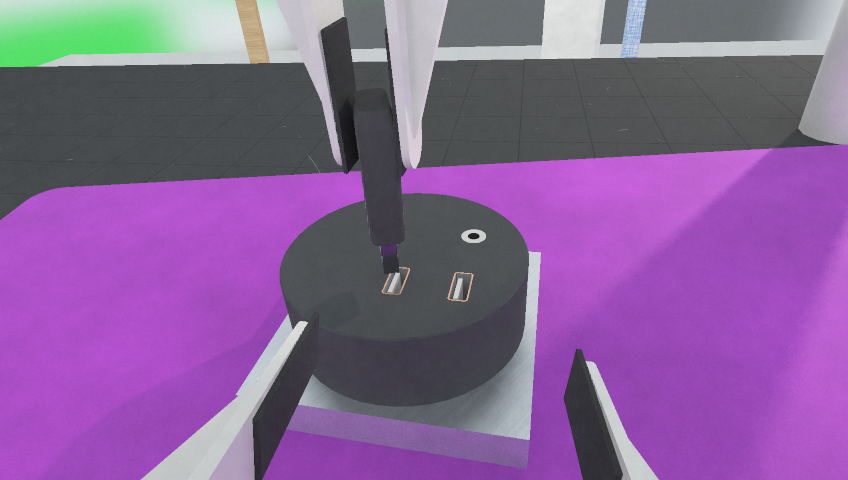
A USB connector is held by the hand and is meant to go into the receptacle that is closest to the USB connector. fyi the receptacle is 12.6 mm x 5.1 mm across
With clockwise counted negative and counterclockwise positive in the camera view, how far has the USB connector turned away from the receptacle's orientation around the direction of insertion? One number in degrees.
+23°
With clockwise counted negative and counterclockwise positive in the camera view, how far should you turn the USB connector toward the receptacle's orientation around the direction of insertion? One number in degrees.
-23°
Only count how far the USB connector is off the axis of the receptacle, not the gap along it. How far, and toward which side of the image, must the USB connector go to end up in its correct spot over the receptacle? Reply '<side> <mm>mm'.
right 1.3mm
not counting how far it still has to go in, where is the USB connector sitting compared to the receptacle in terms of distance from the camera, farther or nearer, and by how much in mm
farther, 0.8 mm
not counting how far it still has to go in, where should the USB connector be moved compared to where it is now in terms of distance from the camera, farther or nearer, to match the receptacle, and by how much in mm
nearer, 0.8 mm
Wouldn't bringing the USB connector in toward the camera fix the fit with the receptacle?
Yes
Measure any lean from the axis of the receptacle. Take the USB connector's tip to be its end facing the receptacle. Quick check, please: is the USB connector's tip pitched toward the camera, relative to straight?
No
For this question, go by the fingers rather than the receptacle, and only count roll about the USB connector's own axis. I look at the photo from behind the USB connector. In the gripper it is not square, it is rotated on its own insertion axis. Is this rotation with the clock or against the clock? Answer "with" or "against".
against
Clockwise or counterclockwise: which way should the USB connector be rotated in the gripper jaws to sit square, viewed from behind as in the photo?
Clockwise
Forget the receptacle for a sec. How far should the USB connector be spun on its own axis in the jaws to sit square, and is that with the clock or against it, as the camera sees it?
23 degrees with the clock
